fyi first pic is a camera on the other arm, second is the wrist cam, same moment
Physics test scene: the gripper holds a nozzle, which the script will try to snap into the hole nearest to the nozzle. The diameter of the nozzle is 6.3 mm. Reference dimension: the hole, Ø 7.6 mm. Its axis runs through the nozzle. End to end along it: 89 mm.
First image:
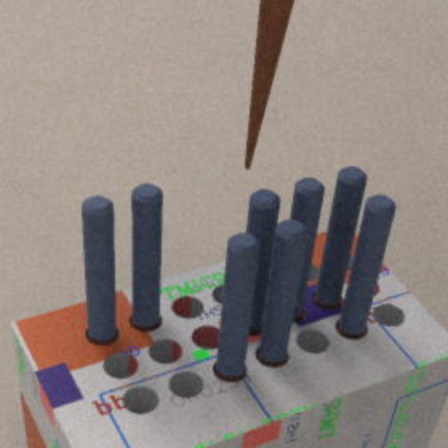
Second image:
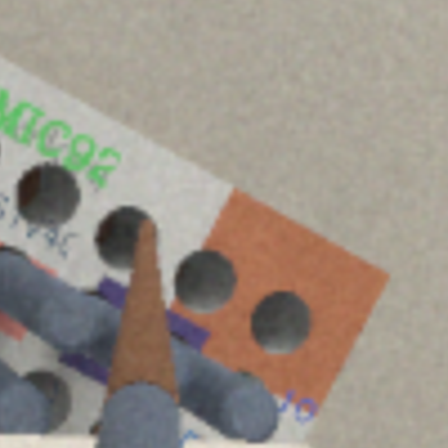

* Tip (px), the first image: (247,166)
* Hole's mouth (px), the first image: (228,295)
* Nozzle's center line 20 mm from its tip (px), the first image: (258,104)
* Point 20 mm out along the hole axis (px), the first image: (234,229)
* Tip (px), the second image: (147,225)
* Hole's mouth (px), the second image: (47,195)
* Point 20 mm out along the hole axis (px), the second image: (86,212)
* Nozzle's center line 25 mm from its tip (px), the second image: (144,306)
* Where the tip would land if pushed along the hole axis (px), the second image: (71,195)
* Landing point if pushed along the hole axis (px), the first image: (234,288)
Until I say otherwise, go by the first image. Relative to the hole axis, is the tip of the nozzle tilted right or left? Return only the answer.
Left
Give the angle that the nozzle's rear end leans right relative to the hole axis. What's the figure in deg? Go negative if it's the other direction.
+2
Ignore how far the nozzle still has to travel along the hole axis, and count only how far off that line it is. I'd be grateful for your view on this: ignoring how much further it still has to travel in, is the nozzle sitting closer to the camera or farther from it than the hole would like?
farther
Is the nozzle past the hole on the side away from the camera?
Yes
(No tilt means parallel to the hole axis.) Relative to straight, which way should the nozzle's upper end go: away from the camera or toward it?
Its upper end should go away from the camera.
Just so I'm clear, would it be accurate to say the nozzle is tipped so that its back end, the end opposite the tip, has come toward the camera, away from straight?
Yes
